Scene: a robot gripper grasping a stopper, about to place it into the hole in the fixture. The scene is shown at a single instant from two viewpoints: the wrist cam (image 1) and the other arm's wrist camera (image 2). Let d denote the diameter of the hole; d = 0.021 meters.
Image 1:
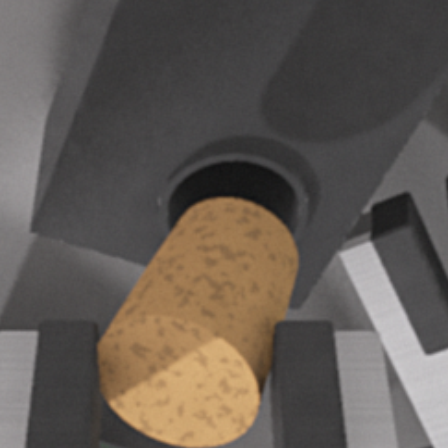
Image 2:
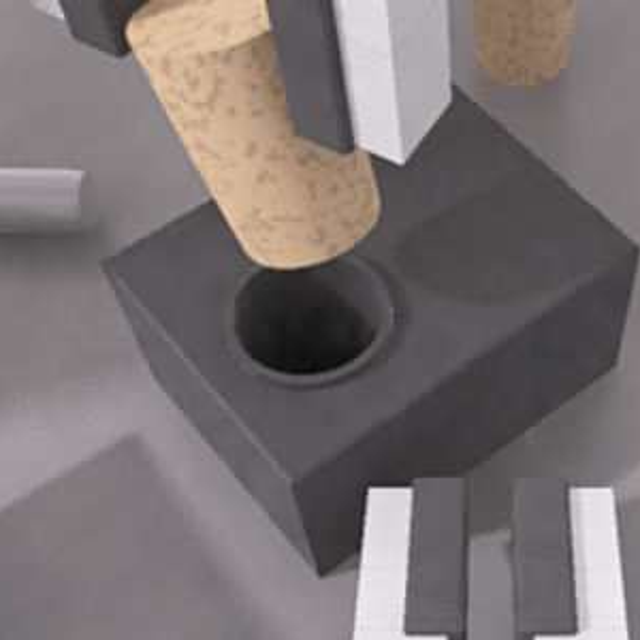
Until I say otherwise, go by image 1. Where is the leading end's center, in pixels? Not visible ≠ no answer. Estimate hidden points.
x=235, y=252
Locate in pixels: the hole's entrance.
x=233, y=215
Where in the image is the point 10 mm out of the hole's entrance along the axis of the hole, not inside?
x=235, y=257
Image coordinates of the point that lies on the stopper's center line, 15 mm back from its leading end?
x=206, y=316
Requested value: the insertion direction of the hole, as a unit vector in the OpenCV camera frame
[0.00, -0.73, 0.69]
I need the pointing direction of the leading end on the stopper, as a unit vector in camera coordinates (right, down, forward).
[0.29, -0.64, 0.71]
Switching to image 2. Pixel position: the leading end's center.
x=310, y=220
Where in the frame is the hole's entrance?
x=307, y=313
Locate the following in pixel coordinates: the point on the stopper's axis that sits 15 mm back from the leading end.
x=269, y=117
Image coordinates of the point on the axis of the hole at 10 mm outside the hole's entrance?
x=297, y=266
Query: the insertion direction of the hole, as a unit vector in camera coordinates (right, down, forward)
[-0.02, 0.45, 0.89]
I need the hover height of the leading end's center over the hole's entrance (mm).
14
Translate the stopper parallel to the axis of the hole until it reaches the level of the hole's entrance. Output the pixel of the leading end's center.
x=324, y=289
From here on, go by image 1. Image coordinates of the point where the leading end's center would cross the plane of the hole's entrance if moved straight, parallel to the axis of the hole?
x=232, y=191
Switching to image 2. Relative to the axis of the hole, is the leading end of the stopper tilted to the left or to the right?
right
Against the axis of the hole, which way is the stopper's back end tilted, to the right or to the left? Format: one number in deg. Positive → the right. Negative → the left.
-9.5
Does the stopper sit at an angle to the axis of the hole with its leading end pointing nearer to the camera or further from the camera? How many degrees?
15.0 deg nearer
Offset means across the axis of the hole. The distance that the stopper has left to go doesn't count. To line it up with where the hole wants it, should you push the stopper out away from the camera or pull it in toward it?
Pull in
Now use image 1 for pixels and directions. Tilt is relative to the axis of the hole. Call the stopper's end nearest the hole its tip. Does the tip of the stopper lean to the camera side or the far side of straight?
It leans to the far side, by 5.8°.
